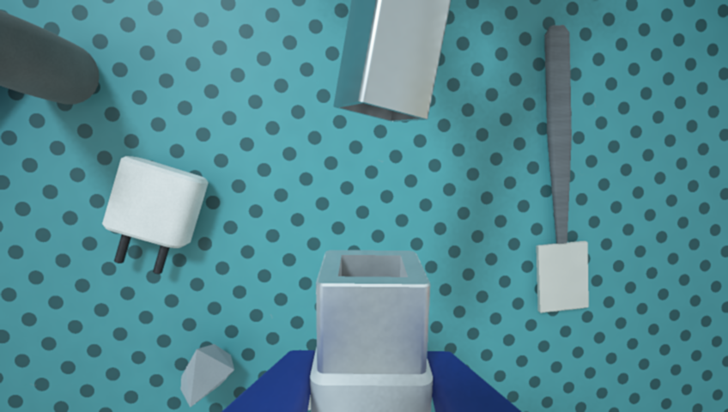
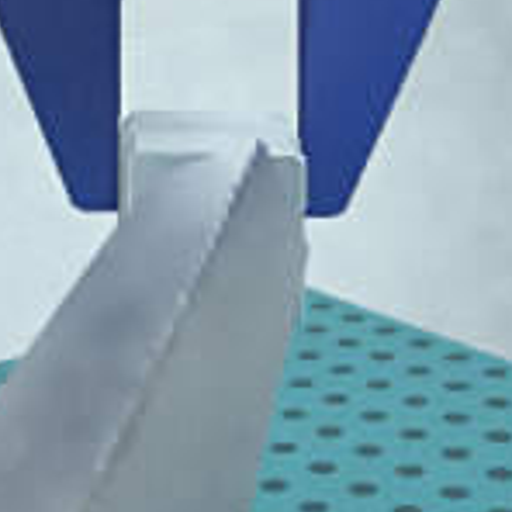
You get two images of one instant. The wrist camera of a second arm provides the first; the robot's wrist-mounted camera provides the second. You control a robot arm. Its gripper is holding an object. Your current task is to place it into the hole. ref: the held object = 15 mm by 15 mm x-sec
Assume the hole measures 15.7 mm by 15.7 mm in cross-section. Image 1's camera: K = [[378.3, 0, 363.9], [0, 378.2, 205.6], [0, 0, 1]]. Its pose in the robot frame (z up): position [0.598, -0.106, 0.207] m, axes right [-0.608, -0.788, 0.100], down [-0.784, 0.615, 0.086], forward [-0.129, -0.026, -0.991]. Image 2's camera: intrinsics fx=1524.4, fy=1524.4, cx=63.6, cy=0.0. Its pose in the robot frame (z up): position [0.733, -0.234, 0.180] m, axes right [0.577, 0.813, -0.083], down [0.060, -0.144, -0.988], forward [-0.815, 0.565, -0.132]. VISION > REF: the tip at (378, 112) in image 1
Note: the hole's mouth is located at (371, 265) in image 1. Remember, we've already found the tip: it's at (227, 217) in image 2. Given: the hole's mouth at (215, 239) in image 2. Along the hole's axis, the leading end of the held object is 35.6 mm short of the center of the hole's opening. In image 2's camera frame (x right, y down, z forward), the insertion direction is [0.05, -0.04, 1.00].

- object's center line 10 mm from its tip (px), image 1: (387, 62)
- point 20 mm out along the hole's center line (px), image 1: (373, 183)
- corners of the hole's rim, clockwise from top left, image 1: (341, 254), (400, 255), (407, 277), (337, 276)
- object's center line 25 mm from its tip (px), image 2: (199, 280)
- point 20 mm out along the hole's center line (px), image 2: (223, 270)
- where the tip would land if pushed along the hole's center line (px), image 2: (213, 171)
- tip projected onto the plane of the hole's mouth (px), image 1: (375, 279)
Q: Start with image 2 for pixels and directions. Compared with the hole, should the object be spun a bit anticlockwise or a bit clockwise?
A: clockwise
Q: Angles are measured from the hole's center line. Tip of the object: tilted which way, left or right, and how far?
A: 9.7° to the right
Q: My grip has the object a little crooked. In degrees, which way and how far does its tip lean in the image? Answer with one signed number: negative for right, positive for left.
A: -9.7°
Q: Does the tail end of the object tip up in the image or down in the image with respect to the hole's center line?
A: down
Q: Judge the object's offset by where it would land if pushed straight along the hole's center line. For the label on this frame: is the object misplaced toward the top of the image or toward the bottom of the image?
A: Top
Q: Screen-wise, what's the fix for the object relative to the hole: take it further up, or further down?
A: Take it further down on the screen.
